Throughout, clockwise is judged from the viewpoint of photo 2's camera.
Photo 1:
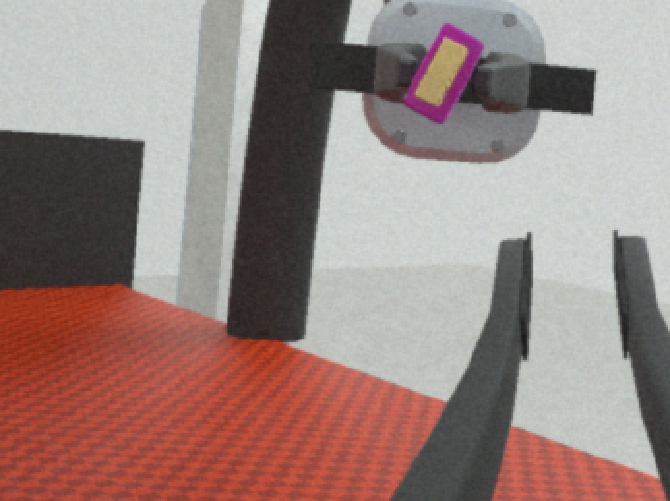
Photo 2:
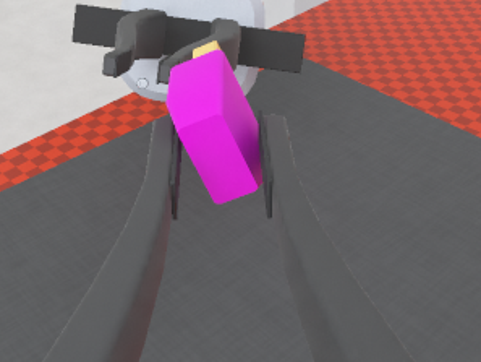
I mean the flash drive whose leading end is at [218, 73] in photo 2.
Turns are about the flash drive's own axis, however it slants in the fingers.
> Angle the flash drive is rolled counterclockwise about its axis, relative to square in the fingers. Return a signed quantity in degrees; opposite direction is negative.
22.6
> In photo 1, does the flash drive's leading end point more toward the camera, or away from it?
toward
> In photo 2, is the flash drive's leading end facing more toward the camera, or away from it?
away
